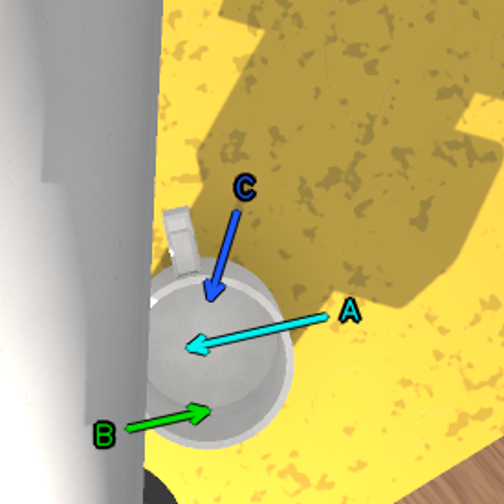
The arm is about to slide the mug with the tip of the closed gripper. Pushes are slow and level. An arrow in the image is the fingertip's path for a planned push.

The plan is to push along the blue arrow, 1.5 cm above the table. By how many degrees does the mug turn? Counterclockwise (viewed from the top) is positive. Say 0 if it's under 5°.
0
